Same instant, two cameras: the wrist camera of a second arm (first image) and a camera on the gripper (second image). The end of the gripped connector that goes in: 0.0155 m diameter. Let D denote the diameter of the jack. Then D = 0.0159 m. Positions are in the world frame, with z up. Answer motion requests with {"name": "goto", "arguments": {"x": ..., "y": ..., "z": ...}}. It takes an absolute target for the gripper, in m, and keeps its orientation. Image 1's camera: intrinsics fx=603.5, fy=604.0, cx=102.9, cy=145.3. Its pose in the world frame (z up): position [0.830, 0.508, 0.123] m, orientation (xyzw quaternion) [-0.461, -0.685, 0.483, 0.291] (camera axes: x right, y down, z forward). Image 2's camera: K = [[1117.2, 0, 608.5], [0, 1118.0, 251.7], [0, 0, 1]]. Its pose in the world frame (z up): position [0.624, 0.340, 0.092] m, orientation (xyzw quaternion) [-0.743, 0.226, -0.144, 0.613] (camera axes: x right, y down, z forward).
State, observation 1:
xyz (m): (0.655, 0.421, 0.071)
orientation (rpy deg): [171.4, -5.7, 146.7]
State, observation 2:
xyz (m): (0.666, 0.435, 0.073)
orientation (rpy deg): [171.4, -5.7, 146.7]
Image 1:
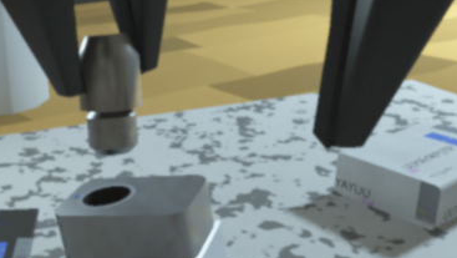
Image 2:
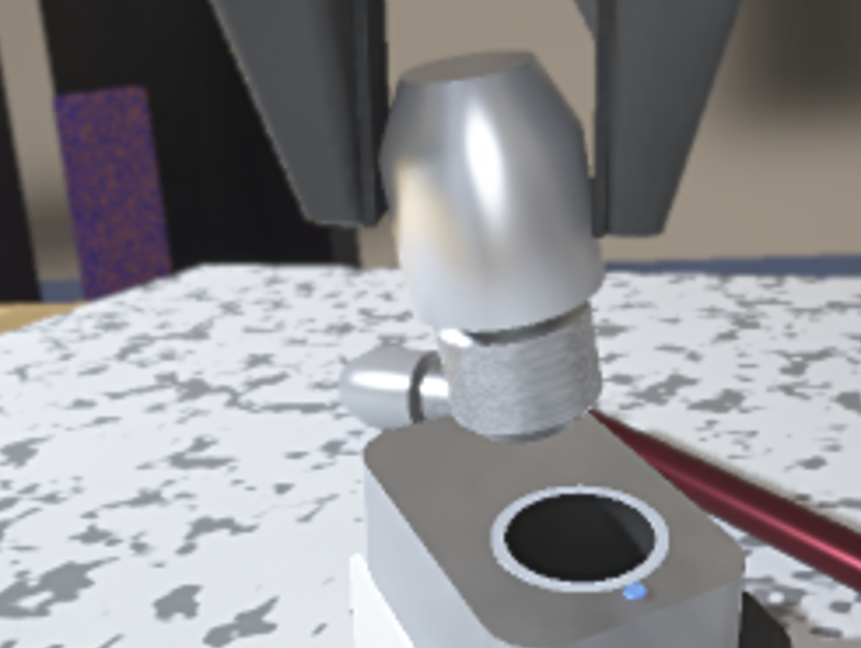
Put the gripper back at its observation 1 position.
{"name": "goto", "arguments": {"x": 0.655, "y": 0.421, "z": 0.071}}
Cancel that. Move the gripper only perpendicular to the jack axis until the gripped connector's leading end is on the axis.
{"name": "goto", "arguments": {"x": 0.670, "y": 0.431, "z": 0.072}}
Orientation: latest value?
[171.4, -5.7, 146.7]
